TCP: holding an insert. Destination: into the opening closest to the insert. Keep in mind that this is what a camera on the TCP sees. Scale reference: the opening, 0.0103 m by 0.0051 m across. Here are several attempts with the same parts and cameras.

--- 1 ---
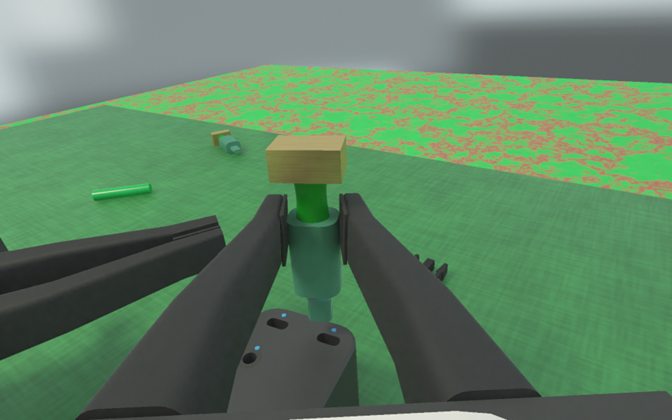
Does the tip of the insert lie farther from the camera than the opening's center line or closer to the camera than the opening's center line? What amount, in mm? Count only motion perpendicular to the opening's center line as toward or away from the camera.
farther, 4.7 mm
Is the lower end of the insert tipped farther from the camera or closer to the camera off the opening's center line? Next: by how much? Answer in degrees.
closer, 0.6 degrees
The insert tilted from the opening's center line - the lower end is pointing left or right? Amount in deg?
left, 1.4 degrees
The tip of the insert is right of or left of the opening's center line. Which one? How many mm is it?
left, 2.3 mm
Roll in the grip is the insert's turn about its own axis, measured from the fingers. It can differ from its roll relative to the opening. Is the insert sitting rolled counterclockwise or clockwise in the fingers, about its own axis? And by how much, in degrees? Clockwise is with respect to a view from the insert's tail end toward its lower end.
clockwise, 10.9 degrees
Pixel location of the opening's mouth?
(328, 339)
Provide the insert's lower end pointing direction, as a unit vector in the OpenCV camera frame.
[0.04, 0.89, 0.46]
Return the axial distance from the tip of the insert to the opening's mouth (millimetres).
7.9 mm

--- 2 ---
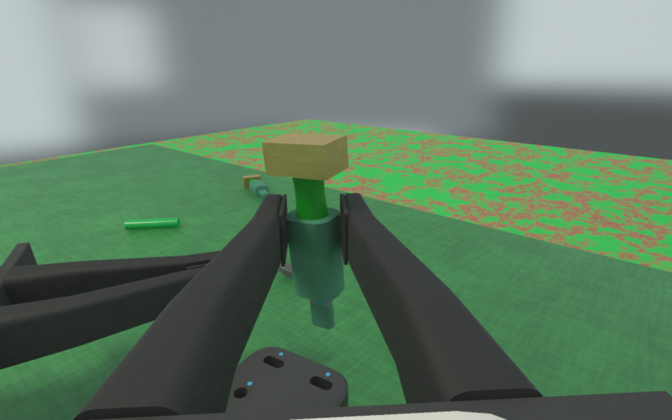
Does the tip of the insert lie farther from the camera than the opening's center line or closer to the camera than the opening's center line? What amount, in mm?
farther, 5.8 mm
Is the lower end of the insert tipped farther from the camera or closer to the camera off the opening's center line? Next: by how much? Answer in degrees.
farther, 1.1 degrees
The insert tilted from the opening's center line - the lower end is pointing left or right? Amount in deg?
right, 3.6 degrees
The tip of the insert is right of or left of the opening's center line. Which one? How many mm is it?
right, 1.7 mm
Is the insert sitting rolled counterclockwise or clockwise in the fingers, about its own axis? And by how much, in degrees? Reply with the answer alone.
clockwise, 31.9 degrees
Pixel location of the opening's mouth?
(321, 383)
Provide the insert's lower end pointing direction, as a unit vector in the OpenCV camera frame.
[0.07, 0.93, 0.37]
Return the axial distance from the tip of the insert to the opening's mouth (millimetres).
24.9 mm

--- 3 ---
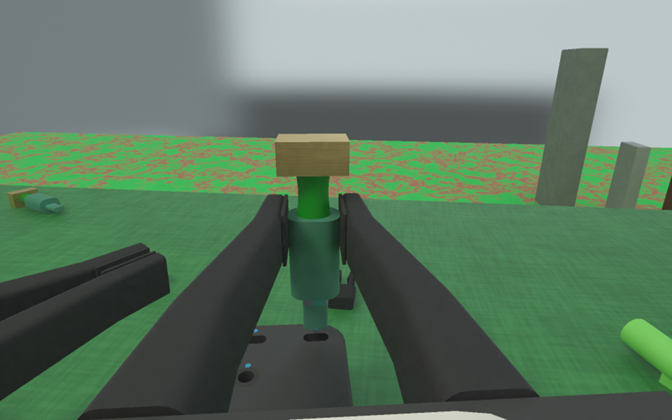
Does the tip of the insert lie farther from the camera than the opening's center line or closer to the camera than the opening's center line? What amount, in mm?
0.0 mm
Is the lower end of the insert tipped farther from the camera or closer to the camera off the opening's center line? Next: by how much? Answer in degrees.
0.0 degrees
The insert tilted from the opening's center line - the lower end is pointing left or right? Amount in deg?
0.0 degrees
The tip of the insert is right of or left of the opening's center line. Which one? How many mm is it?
0.0 mm
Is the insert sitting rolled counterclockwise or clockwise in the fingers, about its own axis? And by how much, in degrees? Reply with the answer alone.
0.0 degrees
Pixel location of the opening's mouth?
(315, 337)
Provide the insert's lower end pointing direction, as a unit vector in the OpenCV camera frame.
[-0.01, 0.94, 0.34]
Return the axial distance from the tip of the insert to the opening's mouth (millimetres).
5.5 mm

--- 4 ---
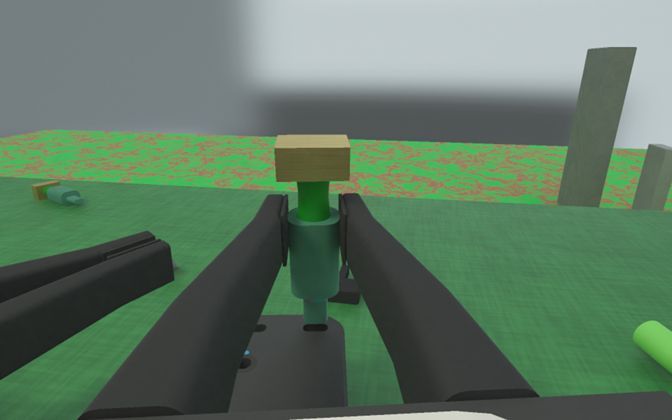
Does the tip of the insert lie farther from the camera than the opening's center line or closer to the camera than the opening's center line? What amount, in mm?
farther, 2.5 mm
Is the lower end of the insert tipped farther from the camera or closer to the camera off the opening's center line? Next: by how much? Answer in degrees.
farther, 5.3 degrees
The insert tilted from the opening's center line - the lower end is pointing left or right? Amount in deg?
0.0 degrees
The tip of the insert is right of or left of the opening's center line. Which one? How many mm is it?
right, 0.1 mm
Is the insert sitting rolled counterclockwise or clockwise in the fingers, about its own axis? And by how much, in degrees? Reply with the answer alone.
0.0 degrees
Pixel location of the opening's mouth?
(315, 327)
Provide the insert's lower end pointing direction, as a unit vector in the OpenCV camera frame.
[-0.01, 0.90, 0.43]
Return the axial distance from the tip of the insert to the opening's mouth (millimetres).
1.8 mm

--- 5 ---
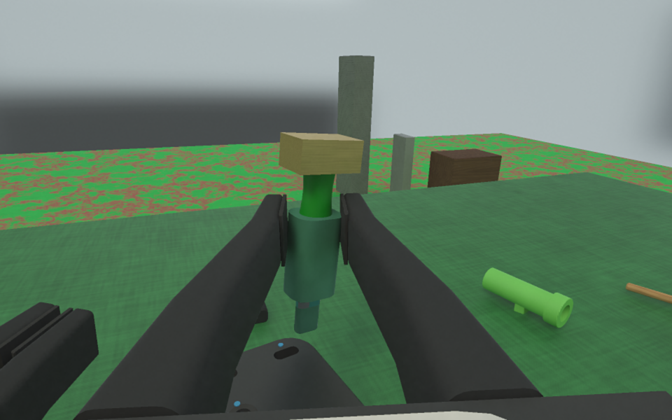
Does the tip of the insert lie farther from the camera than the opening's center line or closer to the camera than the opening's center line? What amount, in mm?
farther, 2.8 mm
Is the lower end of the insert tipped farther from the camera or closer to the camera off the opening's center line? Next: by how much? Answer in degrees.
closer, 2.3 degrees
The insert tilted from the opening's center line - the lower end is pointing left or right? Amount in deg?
left, 4.6 degrees
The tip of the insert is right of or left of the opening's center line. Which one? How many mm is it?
right, 7.7 mm
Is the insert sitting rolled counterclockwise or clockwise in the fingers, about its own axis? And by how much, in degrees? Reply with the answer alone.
counterclockwise, 30.0 degrees
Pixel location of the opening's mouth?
(286, 352)
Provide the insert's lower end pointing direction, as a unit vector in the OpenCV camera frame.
[-0.10, 0.95, 0.28]
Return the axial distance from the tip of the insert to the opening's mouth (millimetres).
8.8 mm

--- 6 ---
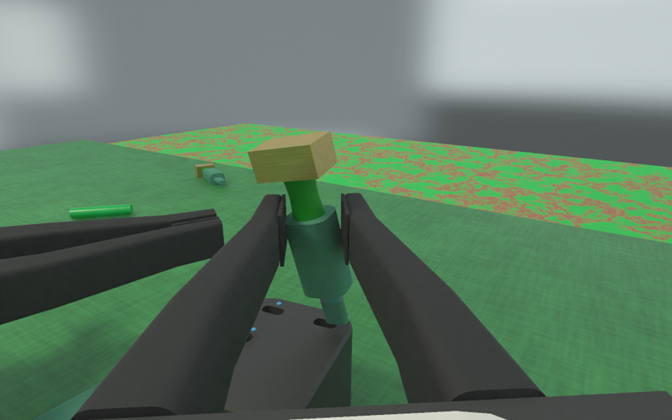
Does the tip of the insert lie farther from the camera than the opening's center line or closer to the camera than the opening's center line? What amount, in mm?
closer, 3.3 mm
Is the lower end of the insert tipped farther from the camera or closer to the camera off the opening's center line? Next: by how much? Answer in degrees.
farther, 3.2 degrees
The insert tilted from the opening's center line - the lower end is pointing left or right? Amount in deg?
right, 12.8 degrees
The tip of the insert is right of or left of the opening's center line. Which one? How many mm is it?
right, 5.2 mm
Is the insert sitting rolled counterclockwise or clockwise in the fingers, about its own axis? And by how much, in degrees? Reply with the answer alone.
clockwise, 26.9 degrees
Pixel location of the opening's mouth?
(325, 323)
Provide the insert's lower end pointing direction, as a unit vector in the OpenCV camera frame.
[0.21, 0.90, 0.38]
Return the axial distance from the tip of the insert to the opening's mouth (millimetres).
3.5 mm

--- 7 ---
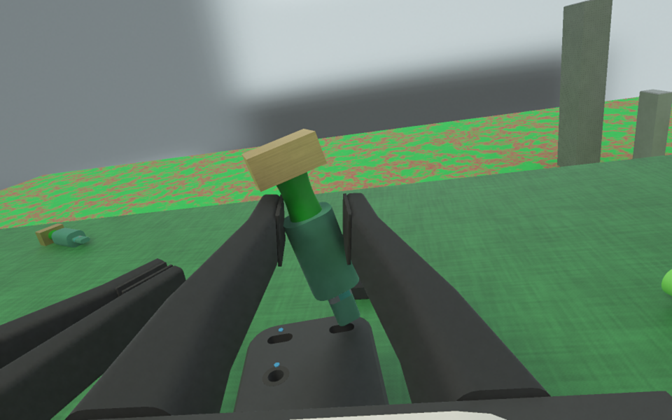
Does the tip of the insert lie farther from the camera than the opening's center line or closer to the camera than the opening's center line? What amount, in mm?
farther, 1.1 mm
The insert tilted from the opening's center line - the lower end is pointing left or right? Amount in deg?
right, 10.8 degrees
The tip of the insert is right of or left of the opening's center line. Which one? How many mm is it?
right, 3.7 mm
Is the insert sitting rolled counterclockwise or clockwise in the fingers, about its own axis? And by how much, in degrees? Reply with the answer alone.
counterclockwise, 15.7 degrees
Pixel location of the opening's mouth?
(341, 328)
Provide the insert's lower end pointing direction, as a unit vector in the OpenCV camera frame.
[0.33, 0.88, 0.34]
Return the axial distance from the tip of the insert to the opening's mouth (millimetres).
2.8 mm

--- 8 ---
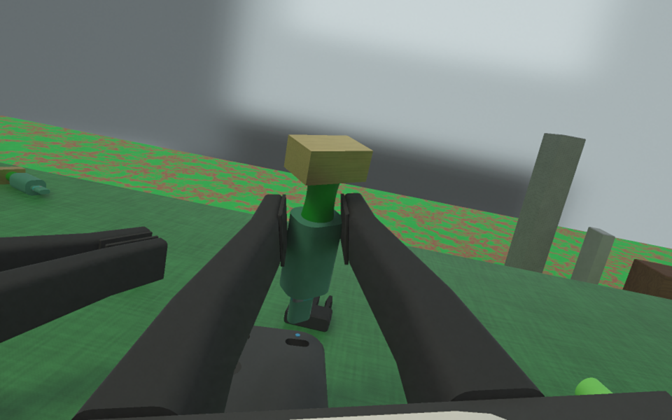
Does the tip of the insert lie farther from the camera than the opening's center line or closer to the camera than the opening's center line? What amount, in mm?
closer, 1.7 mm
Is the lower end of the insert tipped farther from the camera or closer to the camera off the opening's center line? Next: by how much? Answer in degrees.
farther, 11.2 degrees
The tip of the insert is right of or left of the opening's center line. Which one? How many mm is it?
left, 1.4 mm
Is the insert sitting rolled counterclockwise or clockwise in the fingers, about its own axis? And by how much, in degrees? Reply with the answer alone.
counterclockwise, 28.8 degrees
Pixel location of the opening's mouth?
(297, 342)
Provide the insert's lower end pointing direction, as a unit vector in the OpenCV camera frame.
[-0.19, 0.89, 0.42]
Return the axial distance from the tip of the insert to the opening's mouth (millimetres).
12.2 mm
